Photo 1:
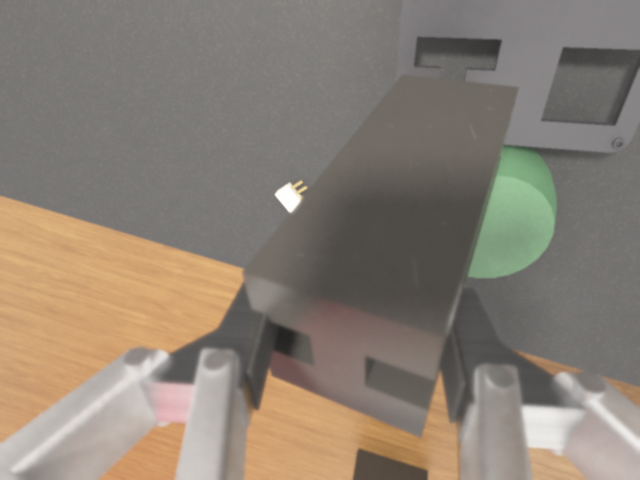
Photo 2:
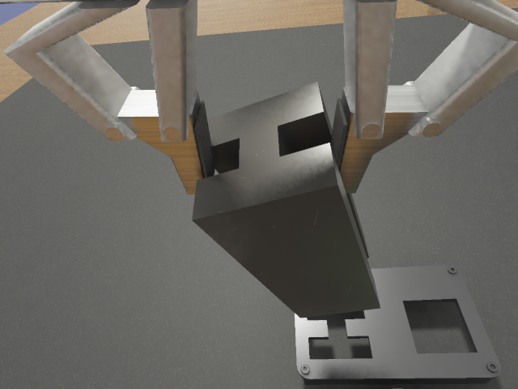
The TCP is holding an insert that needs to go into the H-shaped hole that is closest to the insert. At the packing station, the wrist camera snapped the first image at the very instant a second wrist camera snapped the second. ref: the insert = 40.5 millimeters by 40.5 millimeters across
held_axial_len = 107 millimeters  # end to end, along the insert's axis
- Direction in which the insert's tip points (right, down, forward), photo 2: [0.38, 0.53, 0.76]
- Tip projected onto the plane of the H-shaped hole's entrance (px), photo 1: (446, 82)

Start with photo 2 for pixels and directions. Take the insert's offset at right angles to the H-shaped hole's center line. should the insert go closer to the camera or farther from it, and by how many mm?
farther from the camera, 1.2 mm

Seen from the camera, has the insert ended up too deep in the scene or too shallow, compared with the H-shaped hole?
Too shallow

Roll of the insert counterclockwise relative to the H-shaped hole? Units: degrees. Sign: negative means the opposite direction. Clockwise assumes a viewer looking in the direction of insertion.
1

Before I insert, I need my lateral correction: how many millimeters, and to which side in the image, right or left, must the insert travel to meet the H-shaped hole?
2.3 mm, right
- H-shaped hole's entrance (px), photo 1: (451, 80)
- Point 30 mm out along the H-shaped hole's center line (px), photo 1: (453, 97)
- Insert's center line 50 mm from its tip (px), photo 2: (309, 233)

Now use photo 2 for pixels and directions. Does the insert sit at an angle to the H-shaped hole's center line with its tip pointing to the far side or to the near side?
Far side

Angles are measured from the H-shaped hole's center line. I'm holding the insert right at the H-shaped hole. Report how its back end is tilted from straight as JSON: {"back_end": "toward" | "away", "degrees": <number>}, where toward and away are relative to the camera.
{"back_end": "toward", "degrees": 10}
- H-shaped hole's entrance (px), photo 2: (336, 328)

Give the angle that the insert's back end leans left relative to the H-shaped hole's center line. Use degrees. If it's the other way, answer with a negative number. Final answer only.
11
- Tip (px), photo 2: (333, 275)
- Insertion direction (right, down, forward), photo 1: [0.22, -0.57, 0.79]
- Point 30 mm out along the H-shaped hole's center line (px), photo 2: (337, 309)
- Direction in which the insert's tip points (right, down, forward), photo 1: [0.42, -0.64, 0.65]
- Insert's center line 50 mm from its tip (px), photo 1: (412, 208)
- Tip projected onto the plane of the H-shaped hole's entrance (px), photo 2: (333, 329)
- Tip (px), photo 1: (449, 133)
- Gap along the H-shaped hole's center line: 75.5 mm

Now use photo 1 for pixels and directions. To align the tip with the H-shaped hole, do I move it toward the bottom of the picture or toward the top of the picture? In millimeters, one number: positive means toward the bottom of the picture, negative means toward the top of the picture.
-0.9

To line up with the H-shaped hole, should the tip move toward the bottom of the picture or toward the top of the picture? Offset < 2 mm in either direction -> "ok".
ok
